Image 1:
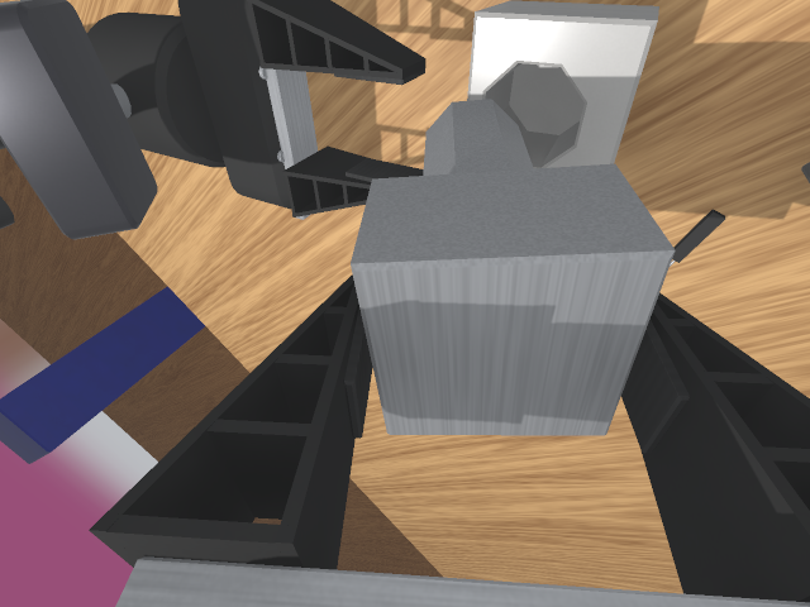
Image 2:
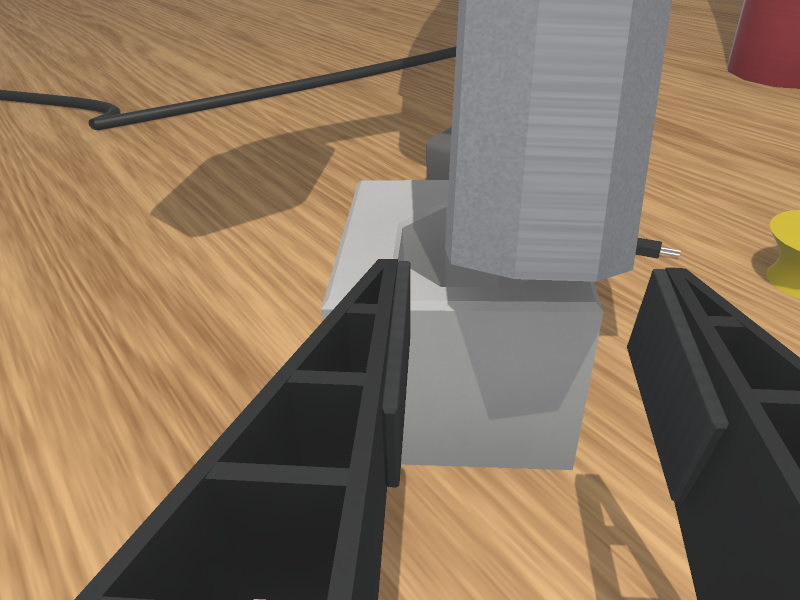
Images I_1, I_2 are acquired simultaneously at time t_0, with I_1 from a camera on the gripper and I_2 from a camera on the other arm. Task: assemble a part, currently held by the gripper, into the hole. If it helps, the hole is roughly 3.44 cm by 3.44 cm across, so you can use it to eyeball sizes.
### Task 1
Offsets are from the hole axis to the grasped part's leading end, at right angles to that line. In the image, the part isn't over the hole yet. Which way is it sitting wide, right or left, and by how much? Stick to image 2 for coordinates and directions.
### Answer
Right, 12.1 mm
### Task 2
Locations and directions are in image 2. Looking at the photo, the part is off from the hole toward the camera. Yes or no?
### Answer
Yes
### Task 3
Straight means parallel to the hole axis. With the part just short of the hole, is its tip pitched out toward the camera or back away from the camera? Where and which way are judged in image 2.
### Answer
Out toward the camera
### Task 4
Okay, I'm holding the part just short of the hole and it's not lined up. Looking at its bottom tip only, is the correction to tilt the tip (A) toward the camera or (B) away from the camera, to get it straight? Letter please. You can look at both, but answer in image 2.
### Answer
B
